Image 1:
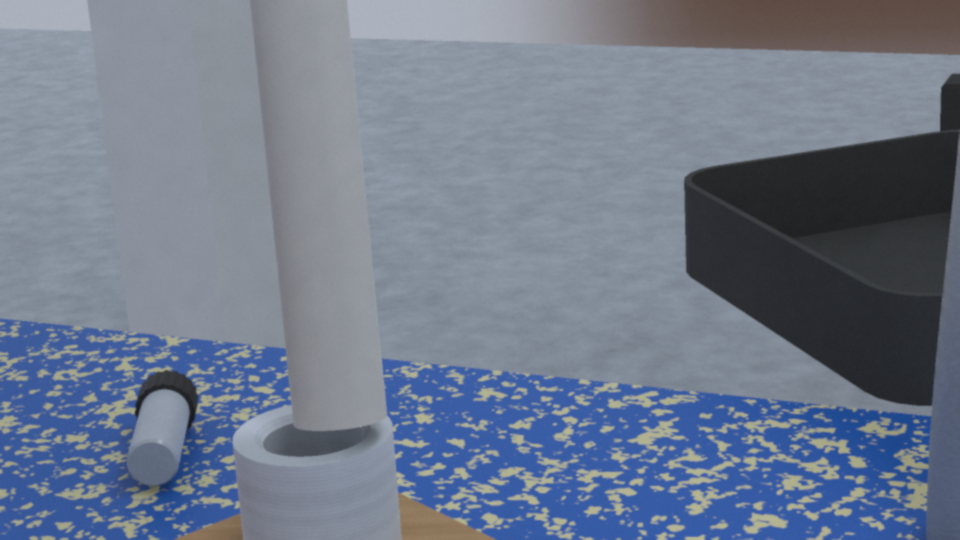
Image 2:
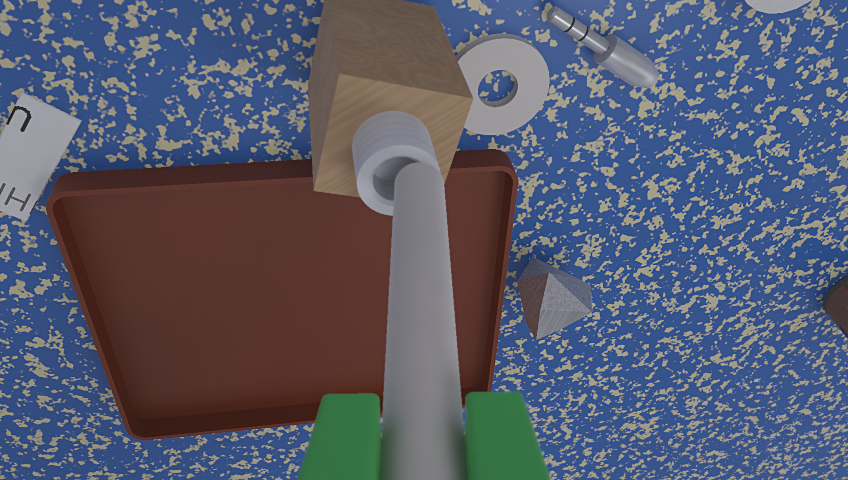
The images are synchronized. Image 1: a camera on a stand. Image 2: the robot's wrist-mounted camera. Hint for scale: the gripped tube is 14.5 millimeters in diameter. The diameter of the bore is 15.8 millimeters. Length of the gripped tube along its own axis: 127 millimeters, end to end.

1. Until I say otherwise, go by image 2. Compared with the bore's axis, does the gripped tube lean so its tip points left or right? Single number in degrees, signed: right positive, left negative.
6
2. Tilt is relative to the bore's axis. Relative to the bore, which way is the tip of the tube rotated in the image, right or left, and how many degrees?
Right, 6 degrees
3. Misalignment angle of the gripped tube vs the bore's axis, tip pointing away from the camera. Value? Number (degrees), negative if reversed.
10
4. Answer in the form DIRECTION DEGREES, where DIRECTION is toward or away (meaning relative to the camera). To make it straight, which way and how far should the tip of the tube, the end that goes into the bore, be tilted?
toward 10
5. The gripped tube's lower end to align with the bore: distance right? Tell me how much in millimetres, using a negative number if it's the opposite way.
-5.5
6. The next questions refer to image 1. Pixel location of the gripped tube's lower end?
[340, 420]
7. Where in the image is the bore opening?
[312, 432]
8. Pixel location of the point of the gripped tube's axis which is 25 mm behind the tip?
[324, 259]
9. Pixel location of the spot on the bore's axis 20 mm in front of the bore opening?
[301, 312]
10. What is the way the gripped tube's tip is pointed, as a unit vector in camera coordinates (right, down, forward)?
[0.09, 0.99, 0.13]
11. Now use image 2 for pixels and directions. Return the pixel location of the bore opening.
[399, 181]
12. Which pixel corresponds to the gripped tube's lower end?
[419, 185]
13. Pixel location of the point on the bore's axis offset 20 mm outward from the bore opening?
[408, 222]
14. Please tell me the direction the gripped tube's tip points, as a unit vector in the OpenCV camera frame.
[-0.01, -0.51, 0.86]
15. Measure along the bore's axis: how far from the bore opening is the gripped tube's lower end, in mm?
3.1 mm
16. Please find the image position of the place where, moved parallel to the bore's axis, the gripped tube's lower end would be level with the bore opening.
[417, 179]
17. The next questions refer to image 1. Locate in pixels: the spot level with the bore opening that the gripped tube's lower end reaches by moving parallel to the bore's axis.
[342, 438]
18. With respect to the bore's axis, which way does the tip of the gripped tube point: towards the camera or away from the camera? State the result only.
Towards
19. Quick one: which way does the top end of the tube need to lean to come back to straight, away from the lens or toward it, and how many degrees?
Toward the lens, 11°
